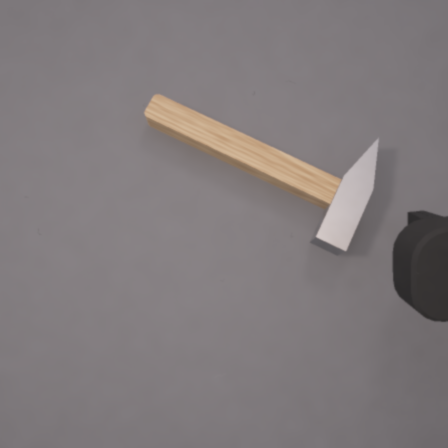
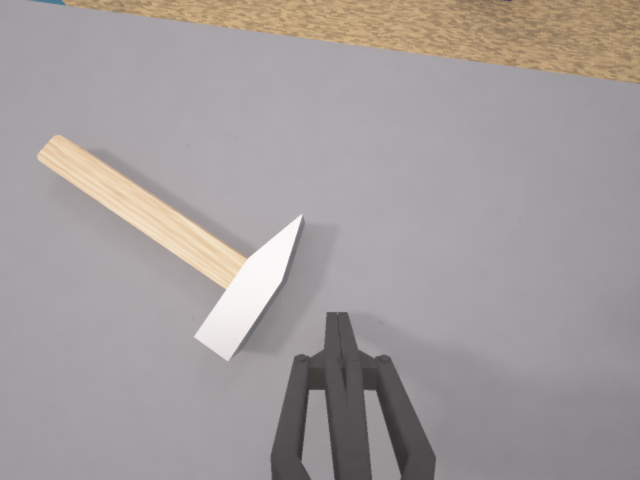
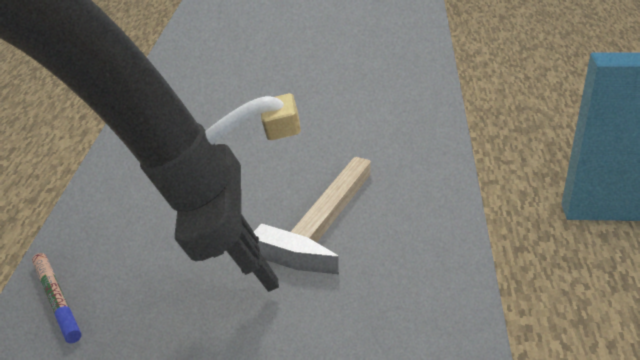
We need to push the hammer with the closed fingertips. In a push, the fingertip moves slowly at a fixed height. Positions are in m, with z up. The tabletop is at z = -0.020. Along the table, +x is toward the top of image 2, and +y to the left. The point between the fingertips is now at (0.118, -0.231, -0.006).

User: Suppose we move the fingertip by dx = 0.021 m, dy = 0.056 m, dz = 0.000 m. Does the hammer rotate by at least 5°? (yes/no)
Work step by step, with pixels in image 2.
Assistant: The push goes from (337, 320) to (256, 288).
In image 2, it goes mostly left.
The center of mass is at (243, 282).
The push's line passes through the center of mass.
Pushing left, through the center of mass, slides it with almost no turn.
Answer: no
